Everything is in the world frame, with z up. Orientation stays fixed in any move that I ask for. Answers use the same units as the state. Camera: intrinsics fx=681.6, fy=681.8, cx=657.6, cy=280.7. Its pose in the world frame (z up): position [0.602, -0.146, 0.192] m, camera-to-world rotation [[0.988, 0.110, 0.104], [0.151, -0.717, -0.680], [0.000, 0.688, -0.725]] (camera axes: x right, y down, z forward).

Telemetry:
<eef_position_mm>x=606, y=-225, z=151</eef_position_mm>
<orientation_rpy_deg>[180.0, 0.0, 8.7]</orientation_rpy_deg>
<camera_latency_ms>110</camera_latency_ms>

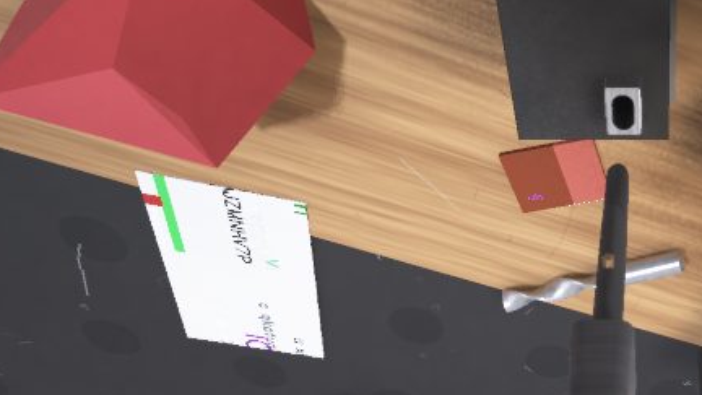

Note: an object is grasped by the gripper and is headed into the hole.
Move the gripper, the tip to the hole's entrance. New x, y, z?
x=606, y=-225, z=126
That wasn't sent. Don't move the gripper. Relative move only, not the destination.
x=0, y=0, z=0
